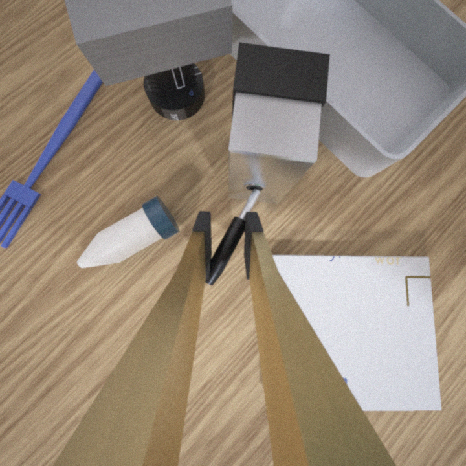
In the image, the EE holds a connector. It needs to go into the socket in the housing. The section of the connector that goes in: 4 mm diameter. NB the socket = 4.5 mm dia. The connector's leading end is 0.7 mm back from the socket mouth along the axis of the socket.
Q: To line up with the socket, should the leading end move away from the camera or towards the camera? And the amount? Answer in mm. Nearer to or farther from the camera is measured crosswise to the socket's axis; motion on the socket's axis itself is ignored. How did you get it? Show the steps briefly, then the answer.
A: Leading end at x=257, y=190, socket at x=254, y=188
Gap along the axis ≈ 0.7 mm
Pushed straight in, it lands at x=257, y=189
Its miss has a component of 0.4 px away from the camera
Scale that way ≈ 0.64 px/mm
Offset = 0.4 / 0.64 = 0.6 mm
Answer: towards, 0.6 mm
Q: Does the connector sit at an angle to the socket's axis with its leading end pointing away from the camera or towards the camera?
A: away
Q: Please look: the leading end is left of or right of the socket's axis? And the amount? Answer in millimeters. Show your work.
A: Leading end at x=257, y=190, socket at x=254, y=188
Gap along the axis ≈ 0.7 mm
Pushed straight in, it lands at x=257, y=189
Its miss has a component of 3.3 px right
Scale that way ≈ 1.97 px/mm
Offset = 3.3 / 1.97 = 1.7 mm
Answer: right, 1.7 mm
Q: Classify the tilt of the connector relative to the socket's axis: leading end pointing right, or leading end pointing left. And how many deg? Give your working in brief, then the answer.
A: Leading end at x=257, y=190
50 mm back along its center line: x=210, y=278
If it were straight, that would be at x=246, y=289
The difference has a component of 36.5 px left
At about 2.08 px/mm, that's 36.5 / 2.08 = 17.5 mm
Its tail end leans asin(17.5 / 50) = 20° that way, so its leading end points right
Answer: right, 20°
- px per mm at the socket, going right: 2.0
